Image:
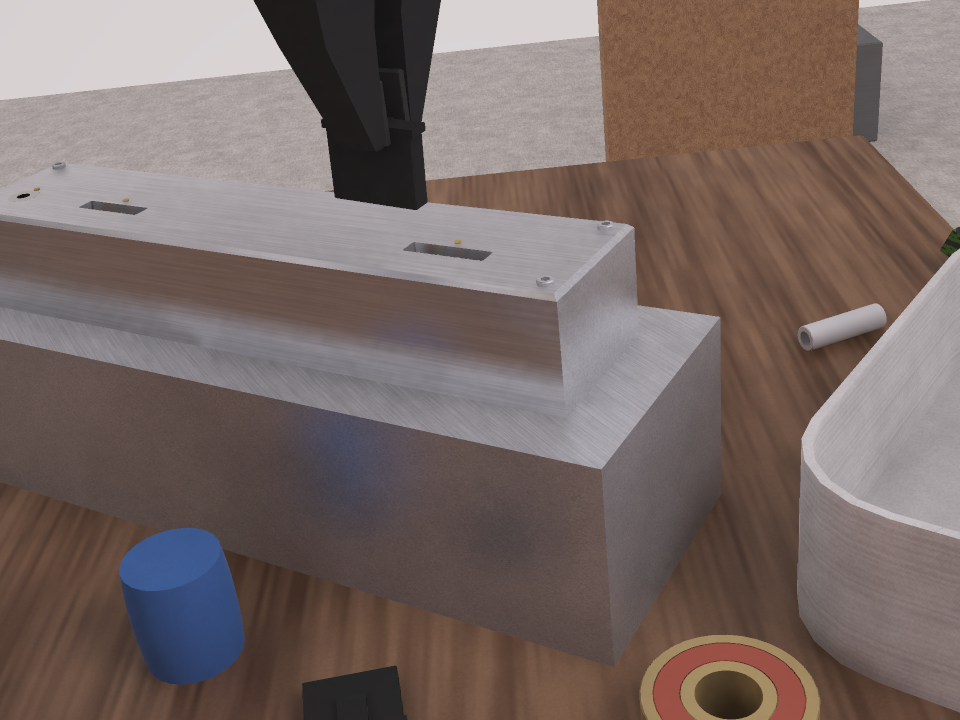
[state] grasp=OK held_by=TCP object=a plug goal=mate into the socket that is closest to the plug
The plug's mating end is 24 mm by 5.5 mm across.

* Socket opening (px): (447, 251)
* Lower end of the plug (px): (380, 200)
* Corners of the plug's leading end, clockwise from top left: (333, 198), (346, 190), (428, 202), (416, 210)
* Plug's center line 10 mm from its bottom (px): (376, 161)
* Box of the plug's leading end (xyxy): [333, 190, 428, 210]
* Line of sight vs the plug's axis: 69°
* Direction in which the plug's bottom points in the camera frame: [0.06, 0.87, 0.49]
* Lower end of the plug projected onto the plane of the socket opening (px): (391, 268)
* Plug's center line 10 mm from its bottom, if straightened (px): (374, 161)
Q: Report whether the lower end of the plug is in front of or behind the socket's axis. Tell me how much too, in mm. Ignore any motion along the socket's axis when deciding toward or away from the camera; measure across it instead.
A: In front, 6.3 mm
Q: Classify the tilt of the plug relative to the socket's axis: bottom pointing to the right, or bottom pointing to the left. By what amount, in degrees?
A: Left, 2°
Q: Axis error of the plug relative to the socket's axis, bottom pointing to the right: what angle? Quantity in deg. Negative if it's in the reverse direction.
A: -2
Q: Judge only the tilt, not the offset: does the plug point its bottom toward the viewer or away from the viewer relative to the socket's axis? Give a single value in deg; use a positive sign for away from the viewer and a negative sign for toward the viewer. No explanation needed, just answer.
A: 1
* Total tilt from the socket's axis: 3°
